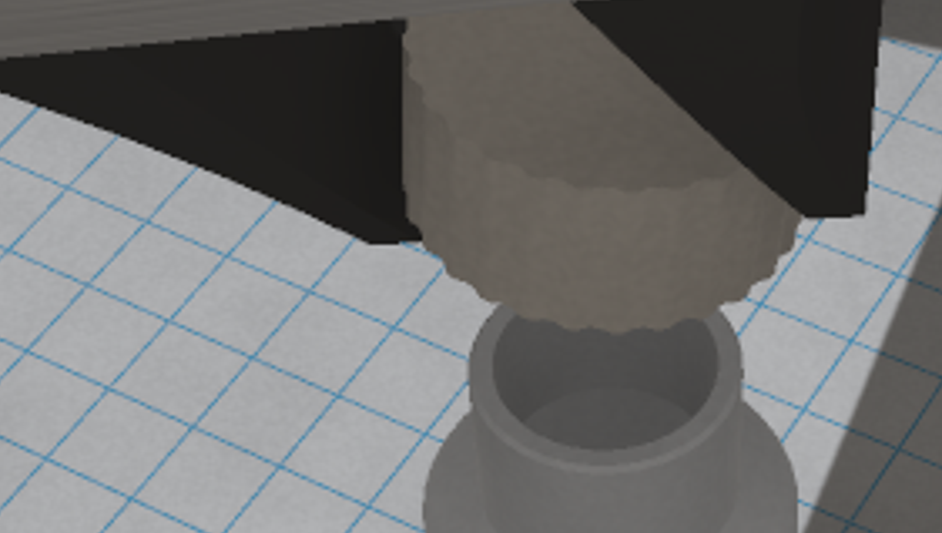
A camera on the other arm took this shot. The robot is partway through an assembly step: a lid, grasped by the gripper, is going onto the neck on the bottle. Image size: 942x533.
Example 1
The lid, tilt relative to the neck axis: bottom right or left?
Left
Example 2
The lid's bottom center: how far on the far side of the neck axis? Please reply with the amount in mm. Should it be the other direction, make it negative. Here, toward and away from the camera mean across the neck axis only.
1.0
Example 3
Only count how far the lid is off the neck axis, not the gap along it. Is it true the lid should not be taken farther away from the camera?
Yes
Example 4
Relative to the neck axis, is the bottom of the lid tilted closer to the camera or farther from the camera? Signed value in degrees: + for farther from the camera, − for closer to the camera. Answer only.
-1
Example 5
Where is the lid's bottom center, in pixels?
[603, 185]
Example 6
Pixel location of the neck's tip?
[605, 362]
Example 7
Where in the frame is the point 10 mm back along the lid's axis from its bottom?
[614, 66]
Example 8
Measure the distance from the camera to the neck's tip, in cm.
18.0 cm
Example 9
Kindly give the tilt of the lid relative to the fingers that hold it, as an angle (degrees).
35
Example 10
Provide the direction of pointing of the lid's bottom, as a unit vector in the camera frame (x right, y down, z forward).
[-0.06, 0.57, 0.82]
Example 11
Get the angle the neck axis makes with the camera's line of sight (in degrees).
42
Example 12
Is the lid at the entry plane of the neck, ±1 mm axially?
No
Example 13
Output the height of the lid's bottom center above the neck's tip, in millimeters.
16.3
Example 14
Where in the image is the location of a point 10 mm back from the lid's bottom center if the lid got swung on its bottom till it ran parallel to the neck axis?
[599, 68]
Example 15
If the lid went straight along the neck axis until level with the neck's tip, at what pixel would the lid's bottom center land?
[609, 352]
